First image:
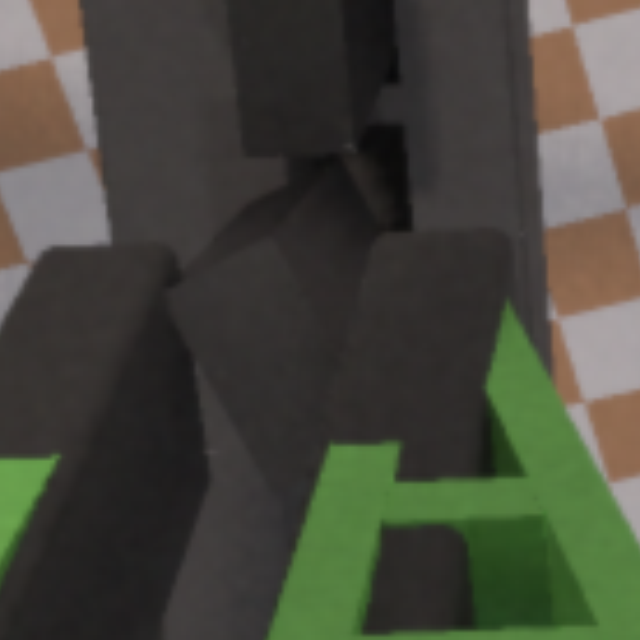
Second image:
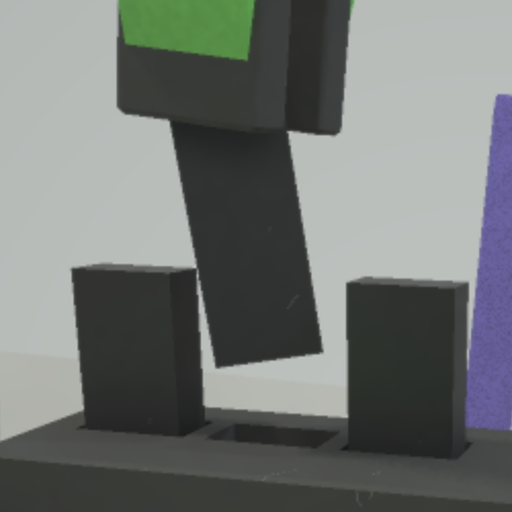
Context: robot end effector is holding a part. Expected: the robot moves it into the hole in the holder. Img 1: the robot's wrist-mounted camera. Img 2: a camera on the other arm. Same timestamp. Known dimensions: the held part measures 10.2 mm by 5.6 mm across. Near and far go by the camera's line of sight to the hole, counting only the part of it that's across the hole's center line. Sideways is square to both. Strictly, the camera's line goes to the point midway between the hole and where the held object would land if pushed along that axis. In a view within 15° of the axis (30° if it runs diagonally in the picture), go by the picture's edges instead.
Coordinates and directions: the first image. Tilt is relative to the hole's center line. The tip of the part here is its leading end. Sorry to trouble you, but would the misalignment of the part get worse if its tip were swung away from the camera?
Yes

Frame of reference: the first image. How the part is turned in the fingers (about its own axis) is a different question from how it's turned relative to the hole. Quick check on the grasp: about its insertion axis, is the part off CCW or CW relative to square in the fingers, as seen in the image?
CCW

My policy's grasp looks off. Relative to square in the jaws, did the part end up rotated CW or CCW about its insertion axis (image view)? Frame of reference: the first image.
CCW

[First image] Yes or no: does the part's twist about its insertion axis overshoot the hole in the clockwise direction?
No

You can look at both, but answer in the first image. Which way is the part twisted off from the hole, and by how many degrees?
Counterclockwise, 25°
